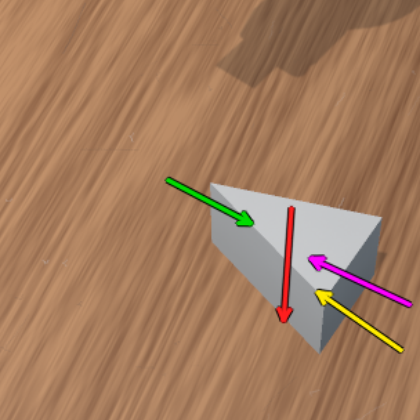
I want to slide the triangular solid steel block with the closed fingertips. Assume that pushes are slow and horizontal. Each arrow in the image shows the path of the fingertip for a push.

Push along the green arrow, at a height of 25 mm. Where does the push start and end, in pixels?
From [168, 180] to [250, 223]

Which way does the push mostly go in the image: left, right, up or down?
right

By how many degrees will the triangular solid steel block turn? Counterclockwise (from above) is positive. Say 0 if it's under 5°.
0
